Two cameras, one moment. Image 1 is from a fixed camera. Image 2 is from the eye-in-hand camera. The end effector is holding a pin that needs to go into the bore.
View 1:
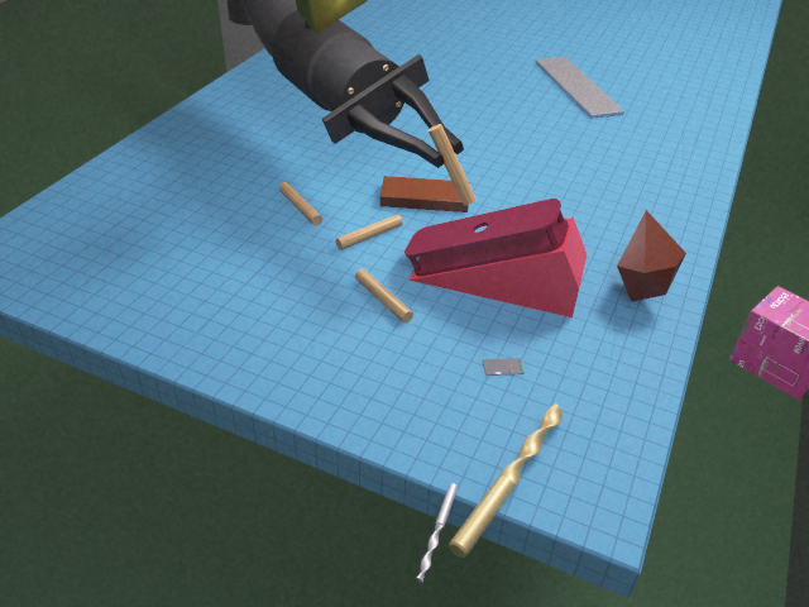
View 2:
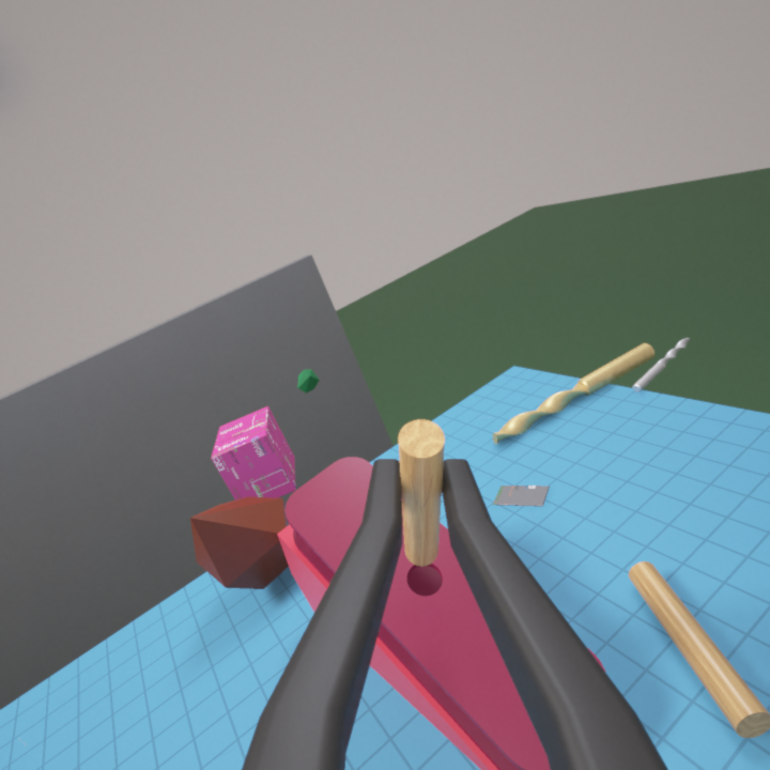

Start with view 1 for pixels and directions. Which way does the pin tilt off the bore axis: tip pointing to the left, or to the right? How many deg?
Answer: 1 degree right
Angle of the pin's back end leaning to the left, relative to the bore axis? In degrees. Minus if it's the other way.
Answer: 1
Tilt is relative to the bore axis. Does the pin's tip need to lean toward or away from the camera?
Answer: It needs to lean away from the camera.
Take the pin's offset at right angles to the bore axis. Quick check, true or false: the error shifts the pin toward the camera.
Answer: False
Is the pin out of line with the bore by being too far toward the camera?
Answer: No
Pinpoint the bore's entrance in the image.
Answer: (480, 227)
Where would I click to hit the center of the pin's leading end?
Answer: (469, 201)
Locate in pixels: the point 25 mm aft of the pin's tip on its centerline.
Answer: (455, 172)
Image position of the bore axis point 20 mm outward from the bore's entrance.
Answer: (470, 205)
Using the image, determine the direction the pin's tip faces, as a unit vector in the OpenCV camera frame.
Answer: [0.44, 0.80, 0.40]
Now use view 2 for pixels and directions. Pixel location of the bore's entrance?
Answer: (424, 578)
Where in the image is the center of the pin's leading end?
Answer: (421, 549)
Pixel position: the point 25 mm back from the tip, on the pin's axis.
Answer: (421, 512)
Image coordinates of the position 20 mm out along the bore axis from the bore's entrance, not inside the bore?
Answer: (425, 549)
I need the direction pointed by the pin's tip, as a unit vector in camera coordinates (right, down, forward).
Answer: [0.05, 0.64, 0.76]
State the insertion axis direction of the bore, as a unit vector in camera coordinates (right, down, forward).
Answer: [0.04, 0.71, 0.70]
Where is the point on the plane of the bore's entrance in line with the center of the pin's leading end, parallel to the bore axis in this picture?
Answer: (421, 581)
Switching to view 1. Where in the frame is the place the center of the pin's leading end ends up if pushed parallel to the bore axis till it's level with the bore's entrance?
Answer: (480, 226)
